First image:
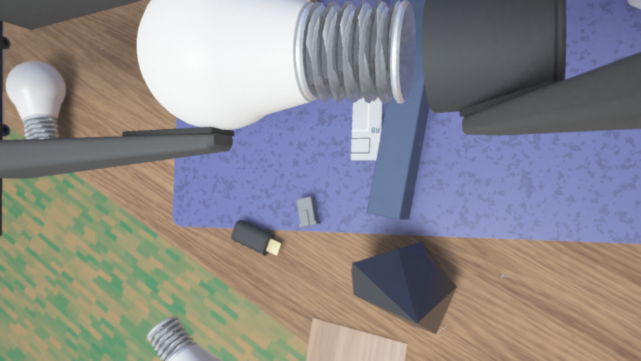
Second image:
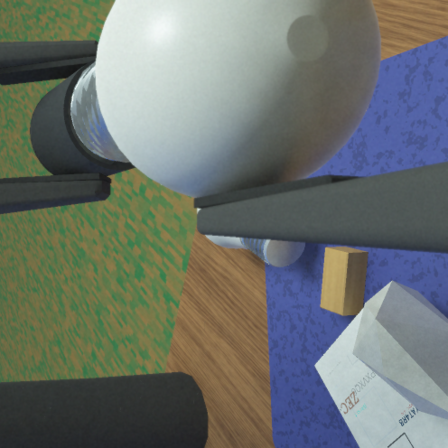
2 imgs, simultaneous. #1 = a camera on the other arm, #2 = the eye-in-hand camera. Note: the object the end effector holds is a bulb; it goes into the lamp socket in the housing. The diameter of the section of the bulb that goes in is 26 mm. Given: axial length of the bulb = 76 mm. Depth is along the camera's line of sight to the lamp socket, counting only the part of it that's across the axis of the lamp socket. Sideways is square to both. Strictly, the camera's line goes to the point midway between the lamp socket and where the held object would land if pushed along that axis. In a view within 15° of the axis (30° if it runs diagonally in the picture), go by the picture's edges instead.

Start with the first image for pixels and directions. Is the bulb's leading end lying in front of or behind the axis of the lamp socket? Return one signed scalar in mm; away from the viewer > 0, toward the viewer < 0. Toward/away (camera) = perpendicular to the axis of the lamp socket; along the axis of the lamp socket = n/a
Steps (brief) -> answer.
The first image: leading end at (407, 53), lamp socket at (433, 55)
The second image: leading end at (120, 109), lamp socket at (118, 112)
Let g be the gap along the axis, d the offset away from the first image's camera, and s the offset downward in the first image
s ≈ -1.1 mm
In the first image it looks 6.2 mm out along the axis: 0.98 g - 0.17 d = 6.2
In the second image it looks 0.8 mm out along the axis: 0.44 g + 0.66 d + 0.61 s = 0.8
Solving: g = 6.0 mm, d = -1.8 mm
Answer: -1.8
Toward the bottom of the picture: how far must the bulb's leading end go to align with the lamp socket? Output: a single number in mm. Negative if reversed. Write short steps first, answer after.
Leading end at (407, 53), lamp socket at (433, 55)
Gap along the axis ≈ 6.0 mm
Pushed straight in, it lands at (431, 50)
Its miss has a component of 4.5 px toward the top of the picture
Scale that way ≈ 4.13 px/mm
Offset = 4.5 / 4.13 = 1.1 mm
Answer: +1.1
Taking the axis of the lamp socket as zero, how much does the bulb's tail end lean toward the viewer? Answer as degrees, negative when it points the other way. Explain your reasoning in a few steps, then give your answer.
Leading end at (407, 53)
50 mm back along its center line: (232, 52)
If it were straight, that would be at (238, 70)
The difference has a component of 4.8 px toward the viewer
At about 1.86 px/mm, that's 4.8 / 1.86 = 2.6 mm
Its tail end leans asin(2.6 / 50) = 3° that way, so its leading end points away from the viewer
Answer: +3
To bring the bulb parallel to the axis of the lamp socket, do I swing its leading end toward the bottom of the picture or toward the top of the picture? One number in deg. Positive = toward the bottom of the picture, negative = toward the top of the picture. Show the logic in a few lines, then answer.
Leading end at (407, 53)
50 mm back along its center line: (232, 52)
If it were straight, that would be at (238, 70)
The difference has a component of 18.5 px toward the top of the picture
At about 3.59 px/mm, that's 18.5 / 3.59 = 5.2 mm
Its tail end leans asin(5.2 / 50) = 6° that way, so its leading end points toward the bottom of the picture
Answer: -6
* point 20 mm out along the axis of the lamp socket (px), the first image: (357, 62)
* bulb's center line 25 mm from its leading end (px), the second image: (160, 94)
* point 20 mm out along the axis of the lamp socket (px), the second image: (154, 94)
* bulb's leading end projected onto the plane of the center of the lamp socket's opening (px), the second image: (110, 114)
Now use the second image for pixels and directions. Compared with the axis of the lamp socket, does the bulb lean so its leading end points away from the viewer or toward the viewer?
away
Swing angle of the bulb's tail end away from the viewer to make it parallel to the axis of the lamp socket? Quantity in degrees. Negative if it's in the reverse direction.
+6
